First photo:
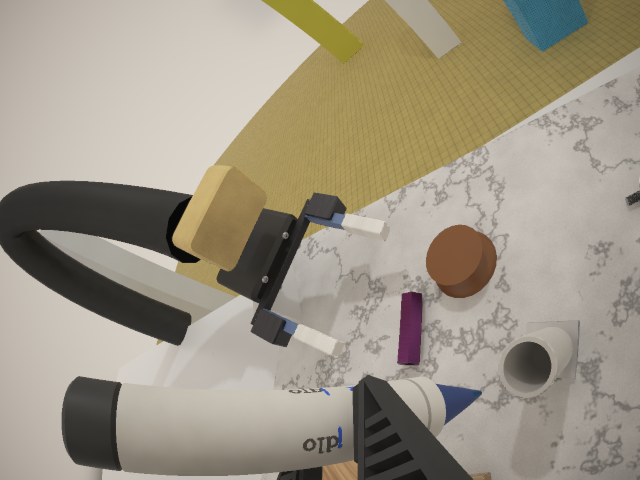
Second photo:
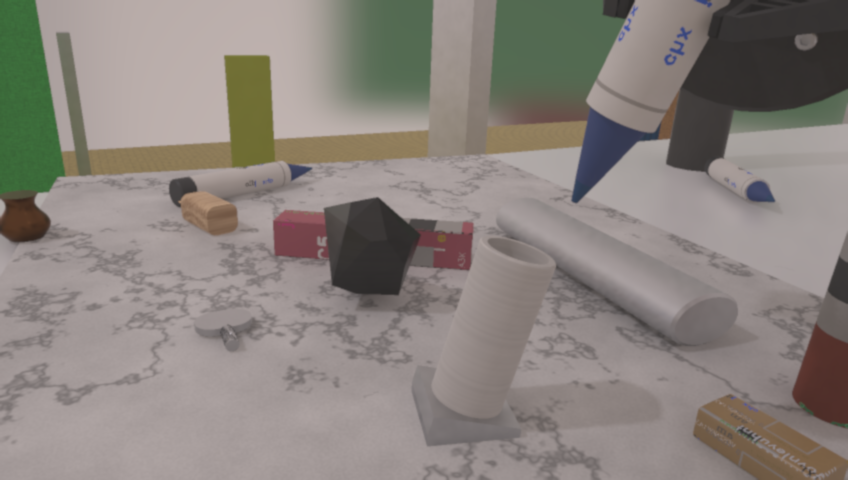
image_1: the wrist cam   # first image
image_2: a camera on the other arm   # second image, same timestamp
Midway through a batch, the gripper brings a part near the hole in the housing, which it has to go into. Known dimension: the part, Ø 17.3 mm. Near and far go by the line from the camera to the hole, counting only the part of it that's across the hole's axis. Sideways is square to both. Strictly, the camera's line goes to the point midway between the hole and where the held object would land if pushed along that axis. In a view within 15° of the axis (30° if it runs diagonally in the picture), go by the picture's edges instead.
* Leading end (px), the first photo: (479, 393)
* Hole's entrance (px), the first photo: (526, 367)
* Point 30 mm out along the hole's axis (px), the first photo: (498, 386)
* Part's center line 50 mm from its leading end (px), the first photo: (331, 425)
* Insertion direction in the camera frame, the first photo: [0.78, 0.17, 0.60]
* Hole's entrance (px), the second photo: (518, 250)
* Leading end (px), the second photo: (574, 201)
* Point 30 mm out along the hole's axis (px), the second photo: (555, 145)
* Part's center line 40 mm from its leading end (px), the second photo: (655, 50)
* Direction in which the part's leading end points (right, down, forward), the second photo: [-0.32, 0.80, 0.50]
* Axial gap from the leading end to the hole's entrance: 18.7 mm
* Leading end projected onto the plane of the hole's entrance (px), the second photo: (549, 268)
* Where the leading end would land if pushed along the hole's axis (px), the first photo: (499, 381)
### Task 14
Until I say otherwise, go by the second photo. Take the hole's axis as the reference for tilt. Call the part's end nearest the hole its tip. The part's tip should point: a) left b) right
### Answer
b
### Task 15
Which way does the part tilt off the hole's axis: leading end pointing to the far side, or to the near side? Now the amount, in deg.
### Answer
Far side, 13 degrees
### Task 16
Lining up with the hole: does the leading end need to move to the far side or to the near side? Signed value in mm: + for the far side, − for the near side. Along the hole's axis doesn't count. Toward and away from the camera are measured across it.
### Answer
+6.2
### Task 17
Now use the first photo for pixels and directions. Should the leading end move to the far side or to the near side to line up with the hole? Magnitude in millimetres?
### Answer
Near side, 11.1 mm
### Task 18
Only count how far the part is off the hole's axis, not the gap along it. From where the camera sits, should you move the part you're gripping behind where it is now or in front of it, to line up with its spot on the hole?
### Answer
In front
